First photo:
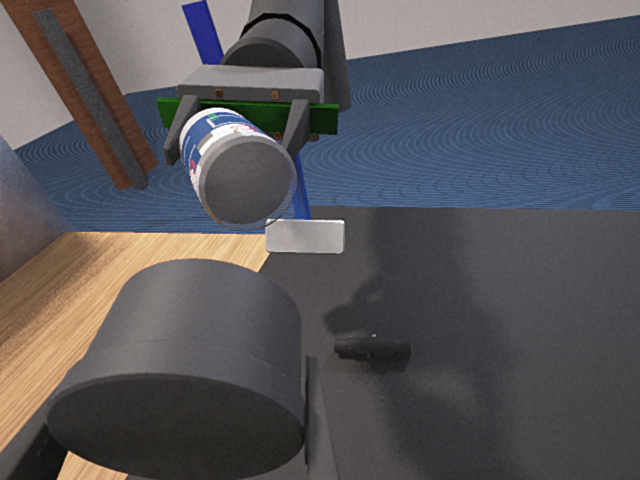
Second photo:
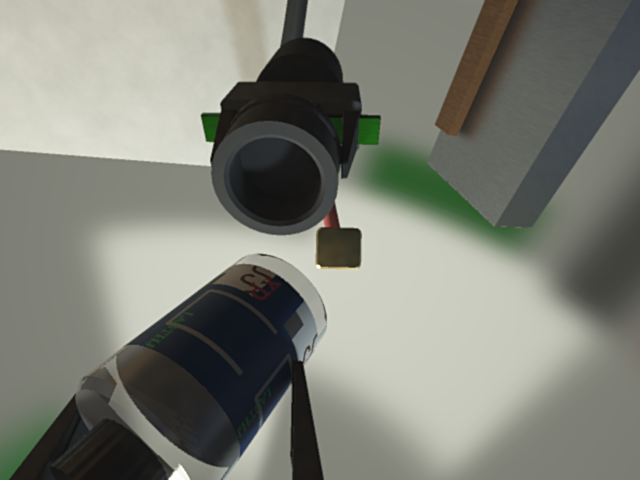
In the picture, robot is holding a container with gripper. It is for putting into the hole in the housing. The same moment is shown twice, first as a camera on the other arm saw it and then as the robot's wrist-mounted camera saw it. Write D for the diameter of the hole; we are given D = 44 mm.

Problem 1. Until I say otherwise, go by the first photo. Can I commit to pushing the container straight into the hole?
Not yet. Swing the container's tail end 20 deg right and 16 deg closer to the camera, pivoting on its leading end. Move the container 2 mm left and 20 mm farther from the camera. Then slide it straight in.
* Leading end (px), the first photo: [251, 188]
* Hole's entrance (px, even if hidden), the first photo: [212, 324]
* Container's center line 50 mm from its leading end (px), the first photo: [225, 154]
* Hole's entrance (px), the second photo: [274, 184]
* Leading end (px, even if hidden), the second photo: [278, 301]
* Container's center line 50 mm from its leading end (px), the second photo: [177, 406]
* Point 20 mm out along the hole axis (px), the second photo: [268, 207]
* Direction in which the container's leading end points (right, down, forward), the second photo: [0.45, -0.45, 0.78]
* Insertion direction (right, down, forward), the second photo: [0.04, -0.62, 0.78]
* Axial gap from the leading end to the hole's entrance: 57 mm
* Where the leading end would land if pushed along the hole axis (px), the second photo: [293, 217]
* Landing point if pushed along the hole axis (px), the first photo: [228, 285]
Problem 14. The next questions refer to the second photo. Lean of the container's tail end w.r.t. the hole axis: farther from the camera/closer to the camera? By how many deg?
Closer, 1 deg
